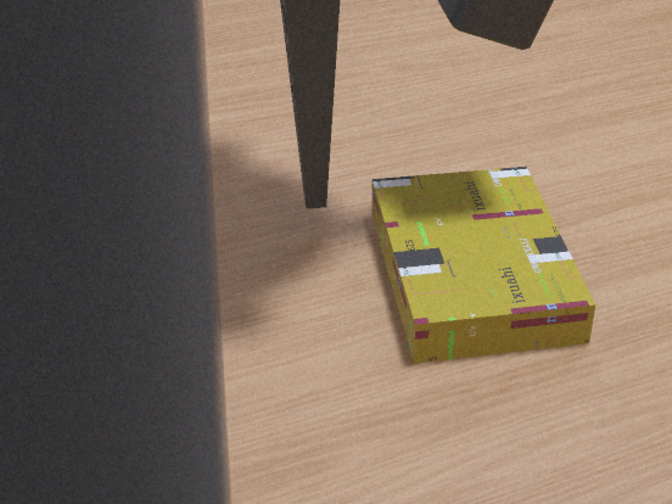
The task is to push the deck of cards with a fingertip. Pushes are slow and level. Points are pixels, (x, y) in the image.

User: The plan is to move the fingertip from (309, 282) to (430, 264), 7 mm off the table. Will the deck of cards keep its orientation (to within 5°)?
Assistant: Yes.
